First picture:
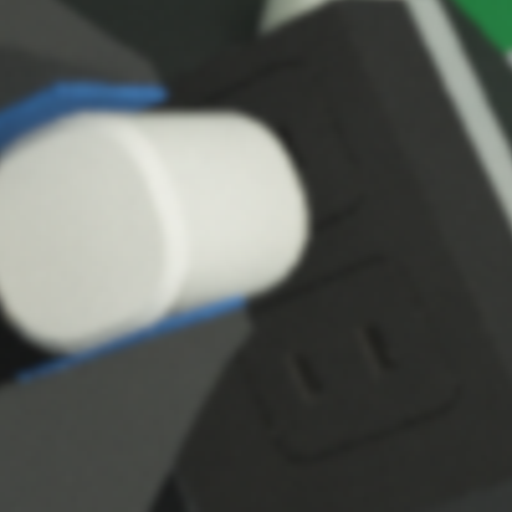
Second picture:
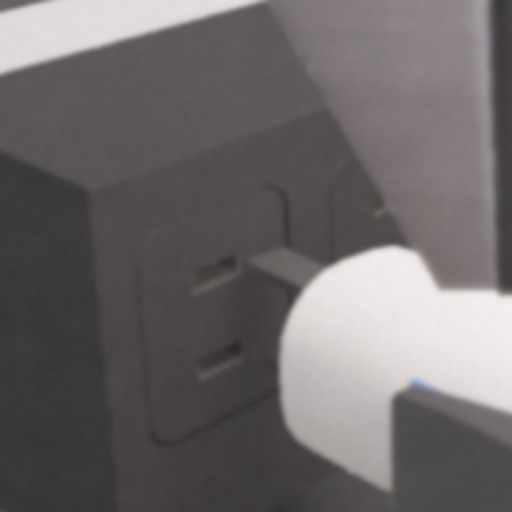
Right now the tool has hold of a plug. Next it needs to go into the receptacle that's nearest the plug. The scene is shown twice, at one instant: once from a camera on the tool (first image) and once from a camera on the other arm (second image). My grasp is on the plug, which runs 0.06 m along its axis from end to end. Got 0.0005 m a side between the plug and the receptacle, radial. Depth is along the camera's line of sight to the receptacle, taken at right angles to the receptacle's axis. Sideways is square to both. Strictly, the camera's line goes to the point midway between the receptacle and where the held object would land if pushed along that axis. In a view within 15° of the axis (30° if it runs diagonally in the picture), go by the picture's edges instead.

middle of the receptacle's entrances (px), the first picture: (251, 168)
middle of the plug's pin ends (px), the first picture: (265, 202)
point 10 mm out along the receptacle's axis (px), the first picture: (226, 176)
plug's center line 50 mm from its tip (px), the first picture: (113, 227)
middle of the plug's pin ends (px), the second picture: (264, 302)
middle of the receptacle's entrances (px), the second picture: (219, 316)
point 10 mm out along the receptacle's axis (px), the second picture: (271, 340)
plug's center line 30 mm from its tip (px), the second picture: (417, 376)
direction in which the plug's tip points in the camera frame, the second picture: [-0.72, -0.28, 0.63]
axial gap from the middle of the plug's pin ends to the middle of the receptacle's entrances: 2.4 mm
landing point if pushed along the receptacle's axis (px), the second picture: (252, 296)
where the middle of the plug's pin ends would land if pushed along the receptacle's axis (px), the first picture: (270, 199)

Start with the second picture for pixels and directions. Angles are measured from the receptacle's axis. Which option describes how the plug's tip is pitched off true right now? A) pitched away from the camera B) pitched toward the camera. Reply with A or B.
A

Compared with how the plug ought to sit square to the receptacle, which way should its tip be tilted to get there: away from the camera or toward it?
Toward it

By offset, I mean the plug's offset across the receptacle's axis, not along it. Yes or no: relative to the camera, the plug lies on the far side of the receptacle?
Yes

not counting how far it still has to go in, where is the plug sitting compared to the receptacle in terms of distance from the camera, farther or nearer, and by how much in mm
farther, 4.0 mm
